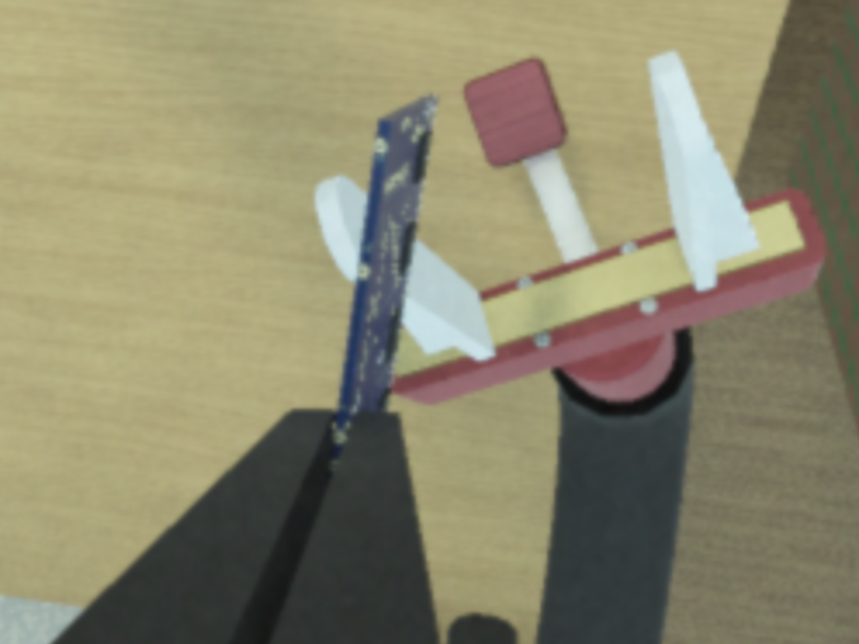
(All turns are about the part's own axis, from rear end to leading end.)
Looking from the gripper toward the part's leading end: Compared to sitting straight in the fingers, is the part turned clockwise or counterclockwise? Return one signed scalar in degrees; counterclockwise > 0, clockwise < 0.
-7
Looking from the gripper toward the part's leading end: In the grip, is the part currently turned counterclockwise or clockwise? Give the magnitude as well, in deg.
clockwise, 7 degrees
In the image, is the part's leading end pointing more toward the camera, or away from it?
away
